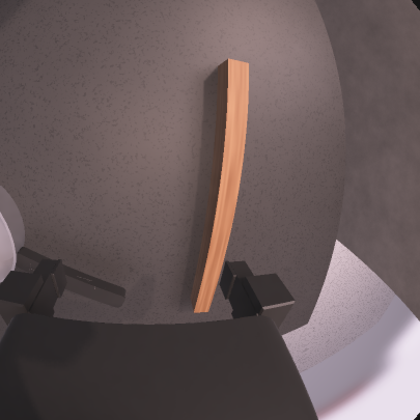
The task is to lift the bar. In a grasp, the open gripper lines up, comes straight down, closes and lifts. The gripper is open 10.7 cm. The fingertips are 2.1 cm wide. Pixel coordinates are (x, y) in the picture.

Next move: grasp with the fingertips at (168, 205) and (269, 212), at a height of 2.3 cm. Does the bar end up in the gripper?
Yes.
